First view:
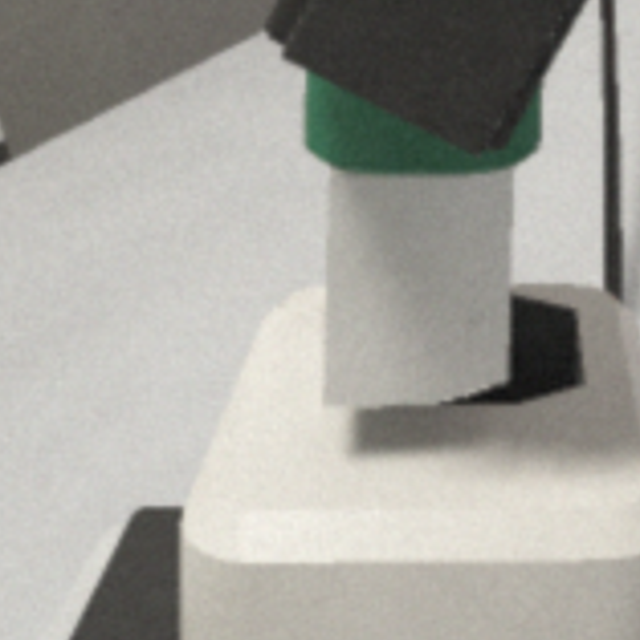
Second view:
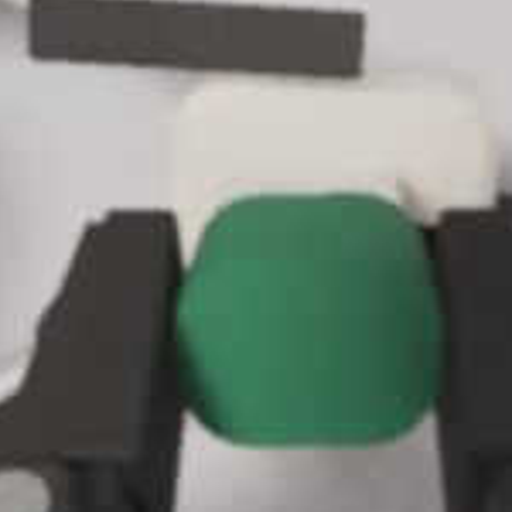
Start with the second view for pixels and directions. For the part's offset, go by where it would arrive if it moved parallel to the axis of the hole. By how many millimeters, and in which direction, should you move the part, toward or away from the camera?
7.5 mm away from the camera

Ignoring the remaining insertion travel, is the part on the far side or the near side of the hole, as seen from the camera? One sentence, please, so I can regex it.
It is on the near side.

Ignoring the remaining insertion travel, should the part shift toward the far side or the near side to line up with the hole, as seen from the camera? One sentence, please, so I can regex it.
It should shift toward the far side.

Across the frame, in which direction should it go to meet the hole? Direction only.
right

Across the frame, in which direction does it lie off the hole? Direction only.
left

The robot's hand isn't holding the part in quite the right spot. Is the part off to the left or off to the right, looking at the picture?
It's off to the left.

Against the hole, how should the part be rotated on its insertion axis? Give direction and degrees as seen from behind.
Clockwise 5°

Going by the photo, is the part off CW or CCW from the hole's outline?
It's off 5° CCW.

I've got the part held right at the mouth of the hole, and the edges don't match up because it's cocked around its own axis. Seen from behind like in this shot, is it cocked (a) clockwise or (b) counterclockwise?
b
